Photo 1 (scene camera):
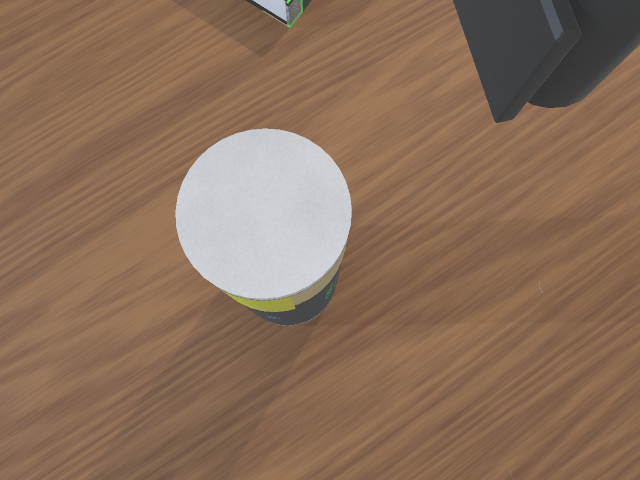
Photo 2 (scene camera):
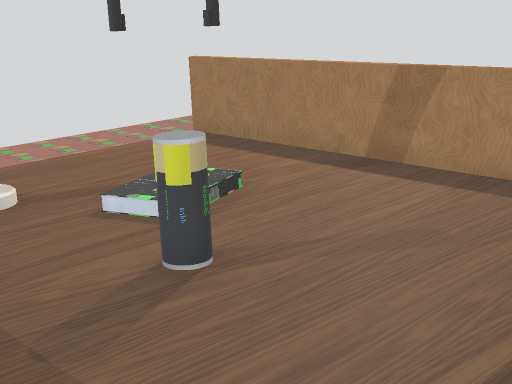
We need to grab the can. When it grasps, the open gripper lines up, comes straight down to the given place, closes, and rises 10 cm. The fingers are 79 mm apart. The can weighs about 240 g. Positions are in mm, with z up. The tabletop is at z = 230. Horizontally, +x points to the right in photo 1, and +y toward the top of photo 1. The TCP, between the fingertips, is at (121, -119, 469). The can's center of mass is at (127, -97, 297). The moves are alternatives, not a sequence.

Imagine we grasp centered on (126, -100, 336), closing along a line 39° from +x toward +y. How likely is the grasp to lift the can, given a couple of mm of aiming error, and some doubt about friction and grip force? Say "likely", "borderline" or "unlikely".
likely

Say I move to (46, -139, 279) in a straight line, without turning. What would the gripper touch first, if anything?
The can

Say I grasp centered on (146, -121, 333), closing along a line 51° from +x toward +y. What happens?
A finger catches its edge, and pushes it aside.

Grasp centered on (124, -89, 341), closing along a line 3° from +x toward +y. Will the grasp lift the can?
Yes.

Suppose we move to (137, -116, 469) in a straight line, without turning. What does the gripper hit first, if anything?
Nothing

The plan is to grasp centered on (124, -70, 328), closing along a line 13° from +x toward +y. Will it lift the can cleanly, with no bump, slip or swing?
No.
